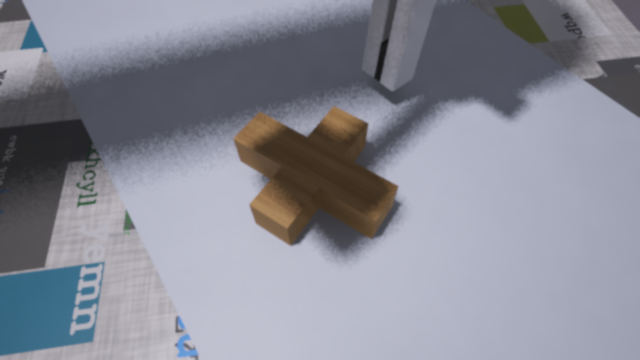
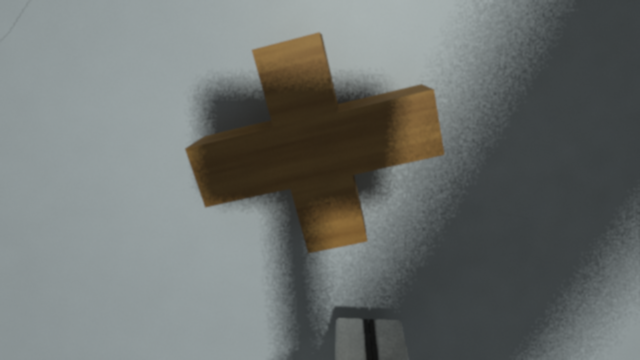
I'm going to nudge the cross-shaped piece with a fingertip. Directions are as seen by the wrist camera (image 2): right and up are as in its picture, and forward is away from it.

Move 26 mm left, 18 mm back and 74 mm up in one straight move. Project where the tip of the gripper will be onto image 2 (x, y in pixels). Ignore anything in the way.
(294, 127)

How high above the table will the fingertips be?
8 mm

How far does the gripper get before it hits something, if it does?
About 31 mm
